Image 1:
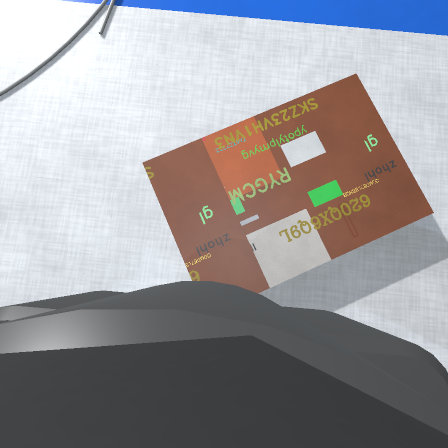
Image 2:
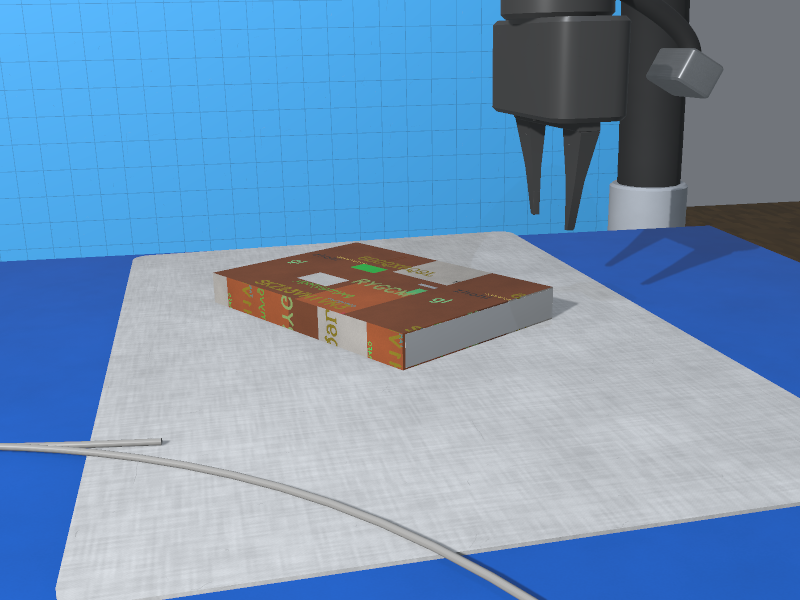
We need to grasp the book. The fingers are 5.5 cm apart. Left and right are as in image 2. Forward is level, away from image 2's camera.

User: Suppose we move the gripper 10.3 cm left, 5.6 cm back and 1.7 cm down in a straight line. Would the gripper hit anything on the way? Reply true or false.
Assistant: false
